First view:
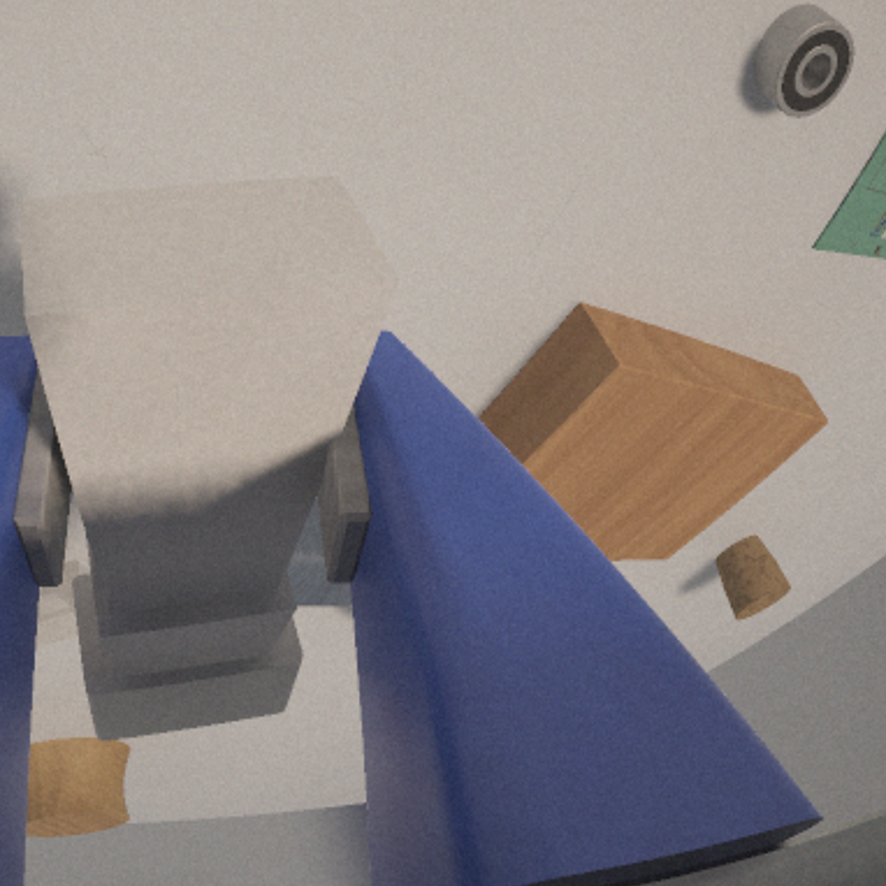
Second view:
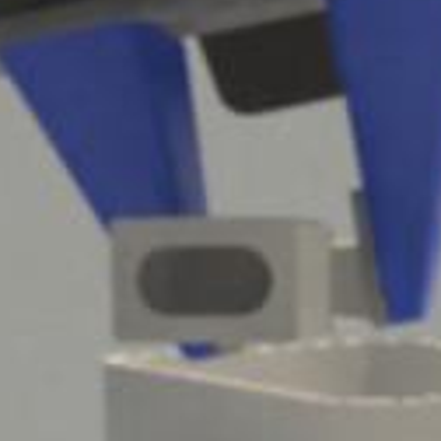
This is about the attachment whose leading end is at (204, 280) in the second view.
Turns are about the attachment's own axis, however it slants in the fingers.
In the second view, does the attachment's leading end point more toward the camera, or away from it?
Toward
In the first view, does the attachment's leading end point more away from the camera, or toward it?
Away
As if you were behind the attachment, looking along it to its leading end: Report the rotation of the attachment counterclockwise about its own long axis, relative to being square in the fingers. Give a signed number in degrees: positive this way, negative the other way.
10
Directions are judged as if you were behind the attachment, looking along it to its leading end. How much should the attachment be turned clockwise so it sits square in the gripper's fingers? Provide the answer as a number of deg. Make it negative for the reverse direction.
10
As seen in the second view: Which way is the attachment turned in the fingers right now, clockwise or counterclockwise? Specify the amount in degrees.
Clockwise, 10°
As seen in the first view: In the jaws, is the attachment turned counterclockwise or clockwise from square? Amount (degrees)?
Counterclockwise, 10°
